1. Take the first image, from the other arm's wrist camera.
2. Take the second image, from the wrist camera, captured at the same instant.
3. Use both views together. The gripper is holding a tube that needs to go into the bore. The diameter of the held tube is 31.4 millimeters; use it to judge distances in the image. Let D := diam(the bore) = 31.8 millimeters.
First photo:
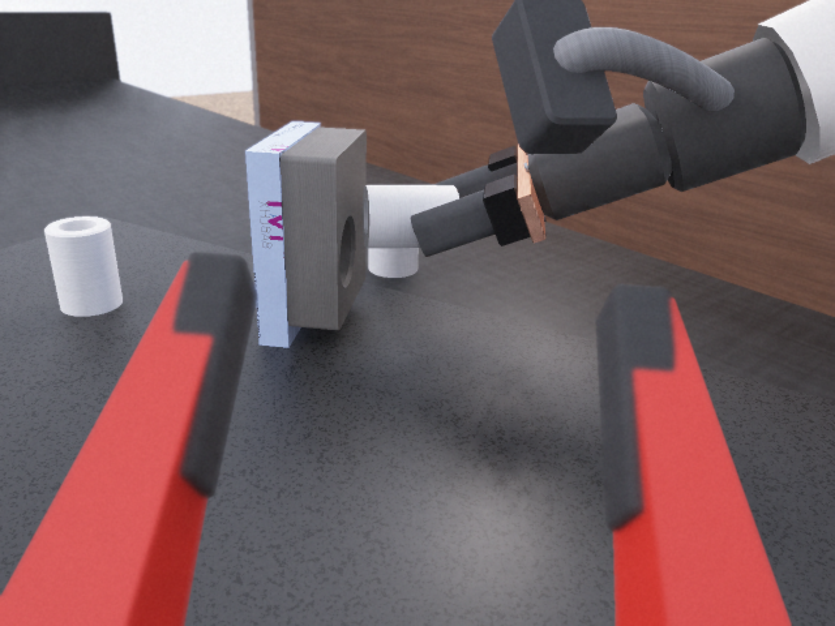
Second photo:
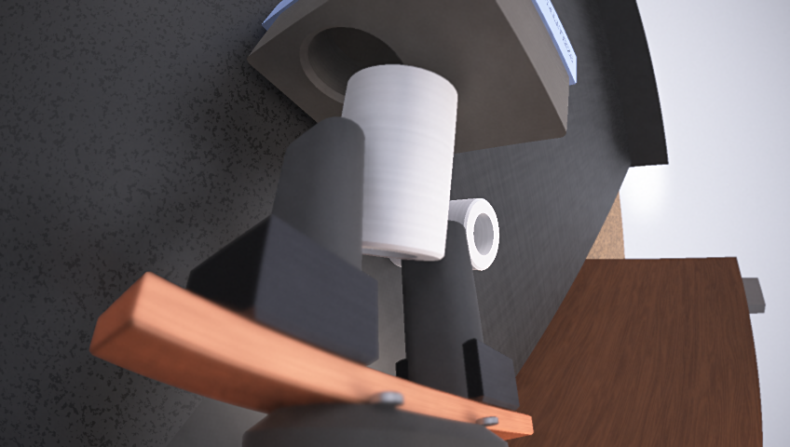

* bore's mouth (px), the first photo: [348, 251]
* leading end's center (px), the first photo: [365, 216]
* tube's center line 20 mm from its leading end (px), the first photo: [405, 216]
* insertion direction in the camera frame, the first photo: [-0.99, -0.09, 0.10]
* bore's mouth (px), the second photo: [352, 71]
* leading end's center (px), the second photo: [402, 93]
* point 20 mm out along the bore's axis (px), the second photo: [327, 119]
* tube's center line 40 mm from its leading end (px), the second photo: [384, 233]
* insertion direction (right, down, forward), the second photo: [0.29, -0.88, 0.38]
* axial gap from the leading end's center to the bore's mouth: 7.0 mm
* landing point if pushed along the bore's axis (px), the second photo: [408, 77]
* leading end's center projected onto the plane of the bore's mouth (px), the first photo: [351, 215]
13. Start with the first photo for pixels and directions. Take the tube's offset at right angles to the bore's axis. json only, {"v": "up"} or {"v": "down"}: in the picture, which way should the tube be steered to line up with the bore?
{"v": "down"}
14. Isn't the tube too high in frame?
Yes
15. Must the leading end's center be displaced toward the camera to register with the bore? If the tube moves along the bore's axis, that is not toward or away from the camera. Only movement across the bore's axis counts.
yes
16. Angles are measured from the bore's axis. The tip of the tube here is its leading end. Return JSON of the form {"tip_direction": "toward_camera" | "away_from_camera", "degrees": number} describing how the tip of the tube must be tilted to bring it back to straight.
{"tip_direction": "away_from_camera", "degrees": 17}
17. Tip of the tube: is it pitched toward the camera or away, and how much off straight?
Toward, 17°
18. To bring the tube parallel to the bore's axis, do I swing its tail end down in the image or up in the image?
down
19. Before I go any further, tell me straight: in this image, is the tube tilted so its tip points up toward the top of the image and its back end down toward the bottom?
No
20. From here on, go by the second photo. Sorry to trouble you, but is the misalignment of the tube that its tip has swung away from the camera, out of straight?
No
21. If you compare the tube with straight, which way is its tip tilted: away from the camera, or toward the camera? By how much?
Toward the camera, 11 degrees
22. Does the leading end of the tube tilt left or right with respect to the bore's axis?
left
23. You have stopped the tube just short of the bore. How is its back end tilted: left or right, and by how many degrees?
Right, 14°
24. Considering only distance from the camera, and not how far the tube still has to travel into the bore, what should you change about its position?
Move it farther from the camera
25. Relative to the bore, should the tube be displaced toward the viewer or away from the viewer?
Away from the viewer
